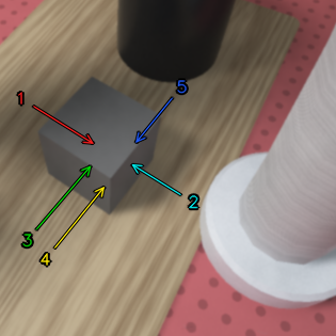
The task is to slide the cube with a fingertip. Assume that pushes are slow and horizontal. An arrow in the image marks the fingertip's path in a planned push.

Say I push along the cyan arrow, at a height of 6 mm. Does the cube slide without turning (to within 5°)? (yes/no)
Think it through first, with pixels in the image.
The push goes from [180, 194] to [132, 165].
In the image, it goes mostly left.
The center of mass is at [100, 146]. Projected to the push's height, it's at [101, 161].
The push's line passes above the center of mass.
Pushing left, above the center of mass, turns it counterclockwise.
Answer: no
